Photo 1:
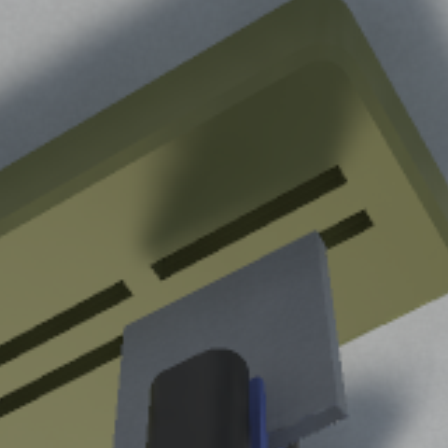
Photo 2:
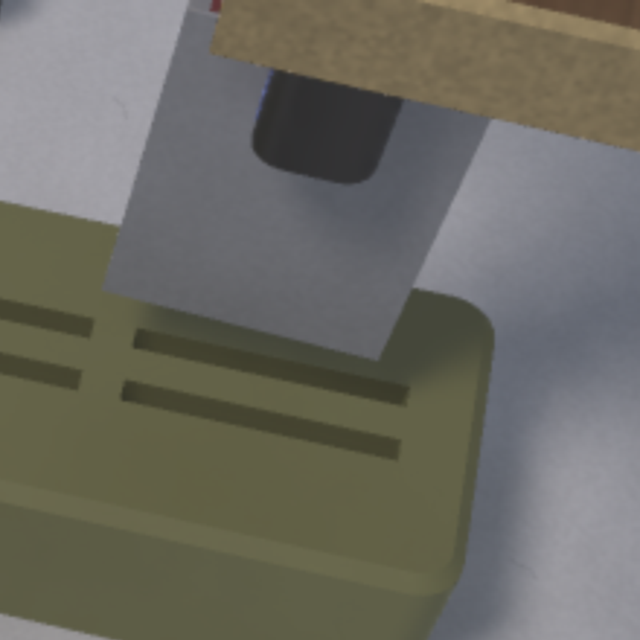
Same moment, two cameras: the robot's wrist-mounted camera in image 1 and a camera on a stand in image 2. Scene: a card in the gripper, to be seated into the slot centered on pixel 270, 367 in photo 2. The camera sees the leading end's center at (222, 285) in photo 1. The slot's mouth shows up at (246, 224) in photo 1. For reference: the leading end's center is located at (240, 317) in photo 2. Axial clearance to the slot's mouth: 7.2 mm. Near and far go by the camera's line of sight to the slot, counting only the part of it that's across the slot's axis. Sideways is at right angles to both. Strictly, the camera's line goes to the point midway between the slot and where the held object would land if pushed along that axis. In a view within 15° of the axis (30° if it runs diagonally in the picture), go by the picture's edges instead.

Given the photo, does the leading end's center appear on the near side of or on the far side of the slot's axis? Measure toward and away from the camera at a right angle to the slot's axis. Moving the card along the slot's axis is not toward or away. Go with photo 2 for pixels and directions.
Near side

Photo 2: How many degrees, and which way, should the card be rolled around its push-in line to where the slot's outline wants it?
2° counterclockwise.

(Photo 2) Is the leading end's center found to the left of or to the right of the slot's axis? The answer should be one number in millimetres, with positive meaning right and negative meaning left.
-4

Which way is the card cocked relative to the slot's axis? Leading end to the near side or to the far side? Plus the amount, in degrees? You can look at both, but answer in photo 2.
Far side, 1°
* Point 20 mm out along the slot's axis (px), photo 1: (244, 318)
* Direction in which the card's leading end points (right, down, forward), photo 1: [0.00, -0.60, 0.80]
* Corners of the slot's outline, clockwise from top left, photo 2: (136, 327), (409, 386), (406, 407), (131, 347)
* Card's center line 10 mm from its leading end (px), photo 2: (270, 238)
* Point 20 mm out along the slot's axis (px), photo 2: (329, 206)
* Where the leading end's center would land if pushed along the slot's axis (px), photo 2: (221, 372)
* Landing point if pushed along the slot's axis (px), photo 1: (224, 253)
